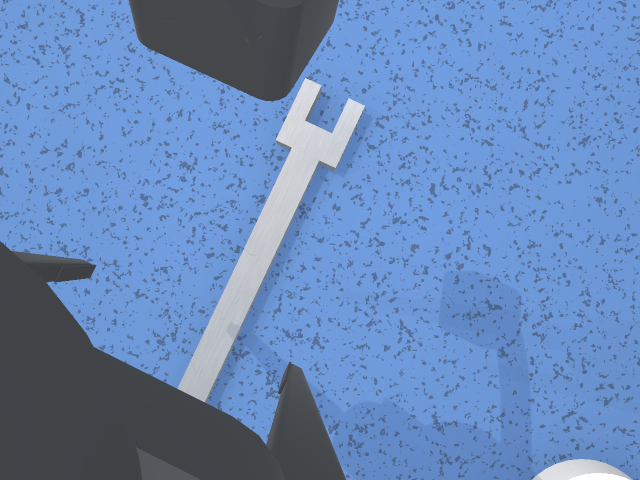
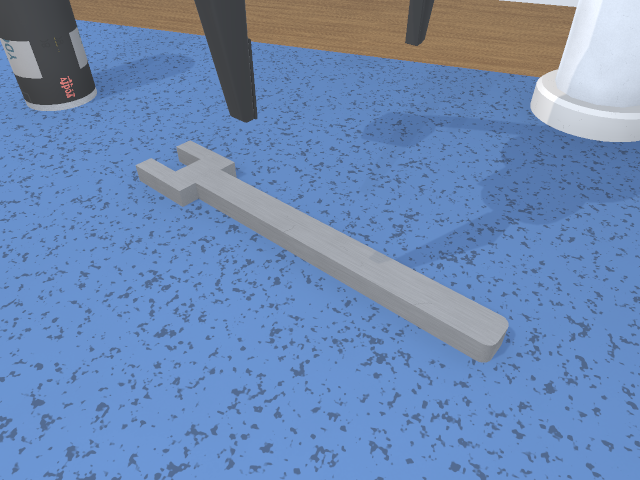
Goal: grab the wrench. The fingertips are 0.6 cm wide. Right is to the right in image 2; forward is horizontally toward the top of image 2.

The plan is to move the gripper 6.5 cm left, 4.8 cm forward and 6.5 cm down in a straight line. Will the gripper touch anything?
No.
